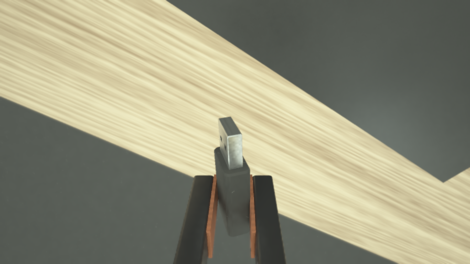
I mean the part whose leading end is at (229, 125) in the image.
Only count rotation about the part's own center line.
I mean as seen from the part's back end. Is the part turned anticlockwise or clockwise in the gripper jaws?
Clockwise
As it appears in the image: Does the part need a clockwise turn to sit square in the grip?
Yes
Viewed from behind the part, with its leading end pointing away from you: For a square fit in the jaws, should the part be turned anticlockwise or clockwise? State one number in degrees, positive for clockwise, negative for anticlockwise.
-17
